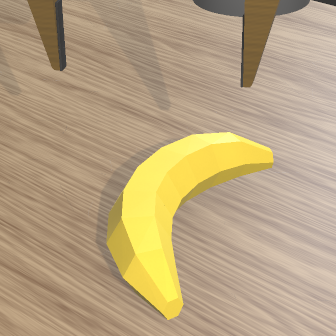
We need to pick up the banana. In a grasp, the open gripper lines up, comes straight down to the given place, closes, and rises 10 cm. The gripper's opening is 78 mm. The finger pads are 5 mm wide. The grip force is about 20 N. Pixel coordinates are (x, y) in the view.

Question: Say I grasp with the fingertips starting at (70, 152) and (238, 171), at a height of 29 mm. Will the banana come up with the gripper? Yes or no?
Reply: No
